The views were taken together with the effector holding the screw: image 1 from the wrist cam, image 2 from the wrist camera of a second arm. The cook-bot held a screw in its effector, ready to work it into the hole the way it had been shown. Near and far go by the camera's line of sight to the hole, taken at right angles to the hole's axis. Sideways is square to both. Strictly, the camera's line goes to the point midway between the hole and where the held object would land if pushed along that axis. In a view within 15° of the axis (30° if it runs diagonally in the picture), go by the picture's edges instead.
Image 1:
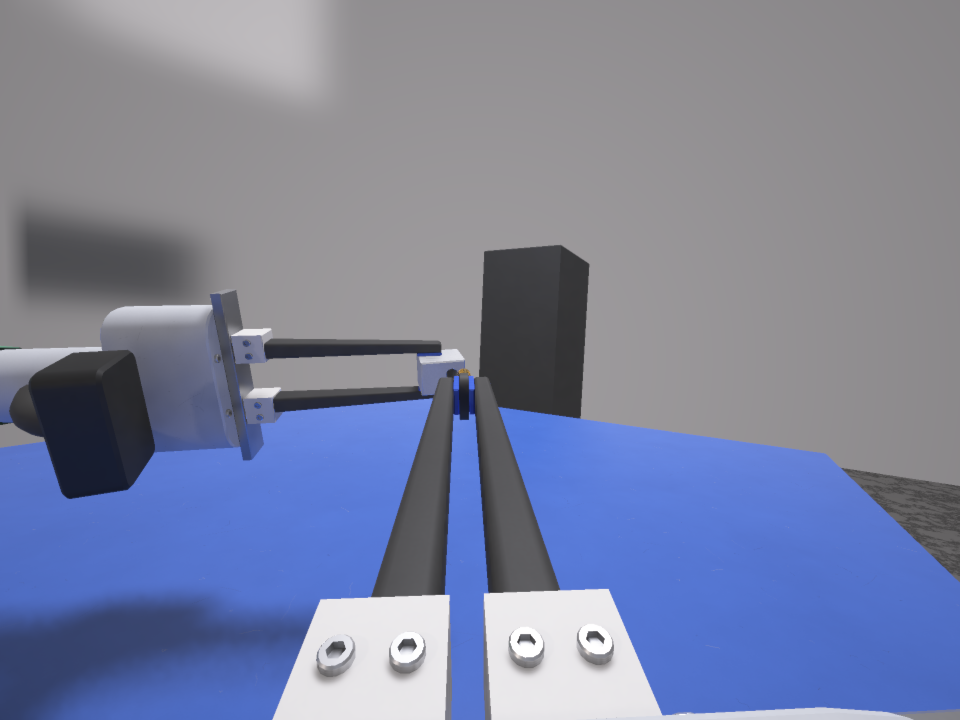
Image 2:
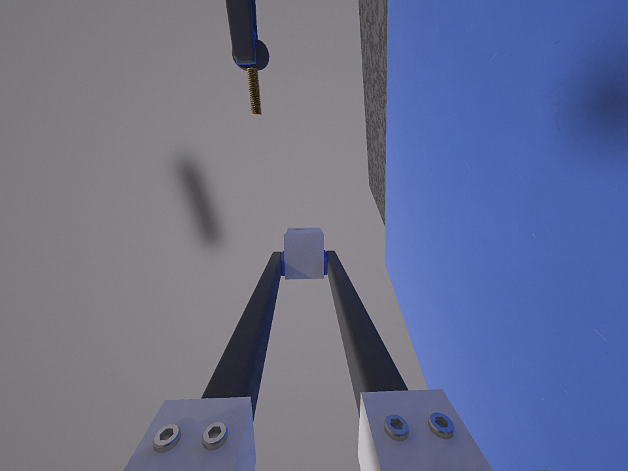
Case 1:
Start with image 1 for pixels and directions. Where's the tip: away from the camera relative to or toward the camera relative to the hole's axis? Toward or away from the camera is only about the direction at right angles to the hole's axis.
Toward
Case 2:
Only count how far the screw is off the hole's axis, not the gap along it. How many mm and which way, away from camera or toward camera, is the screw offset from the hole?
22.6 mm toward the camera.
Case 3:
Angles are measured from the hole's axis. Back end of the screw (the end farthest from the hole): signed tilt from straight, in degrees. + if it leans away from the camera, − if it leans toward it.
-7°
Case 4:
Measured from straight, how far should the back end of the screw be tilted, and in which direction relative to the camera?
7°, away from the camera
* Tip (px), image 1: (463, 374)
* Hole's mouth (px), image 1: (452, 374)
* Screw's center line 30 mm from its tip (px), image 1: (464, 398)
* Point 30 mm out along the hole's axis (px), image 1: (462, 391)
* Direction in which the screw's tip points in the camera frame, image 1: [-0.04, -0.27, 0.96]
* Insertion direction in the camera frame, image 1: [-0.25, -0.29, 0.92]
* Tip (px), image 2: (256, 115)
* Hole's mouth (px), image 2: (300, 229)
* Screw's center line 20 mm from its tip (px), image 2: (252, 72)
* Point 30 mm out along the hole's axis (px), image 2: (299, 178)
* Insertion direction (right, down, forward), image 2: [0.01, 0.99, 0.14]
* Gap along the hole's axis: 63.5 mm
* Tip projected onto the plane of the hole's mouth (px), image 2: (261, 230)
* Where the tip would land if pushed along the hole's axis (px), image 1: (441, 339)
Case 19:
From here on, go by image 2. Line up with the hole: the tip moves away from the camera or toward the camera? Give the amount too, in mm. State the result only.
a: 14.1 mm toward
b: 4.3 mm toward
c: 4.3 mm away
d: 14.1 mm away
c
